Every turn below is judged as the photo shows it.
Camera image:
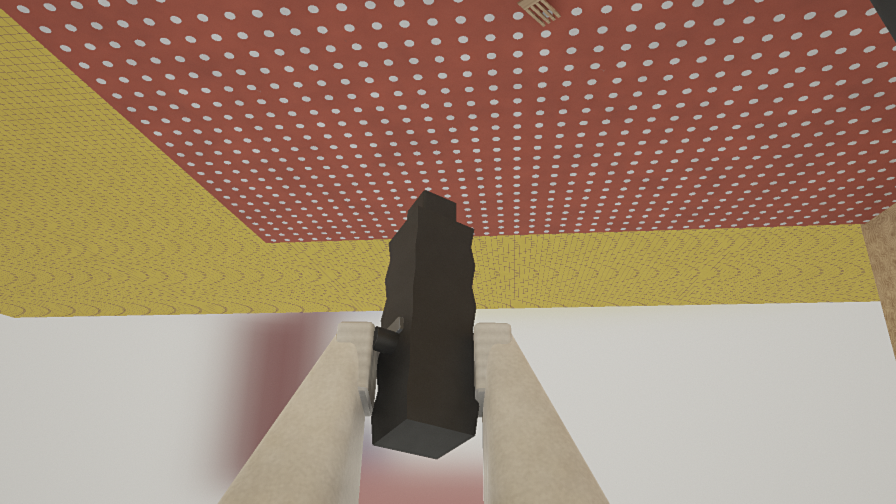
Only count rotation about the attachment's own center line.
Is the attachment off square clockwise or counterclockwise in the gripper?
Clockwise
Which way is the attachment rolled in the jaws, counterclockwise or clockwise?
Clockwise
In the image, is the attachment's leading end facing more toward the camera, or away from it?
Away
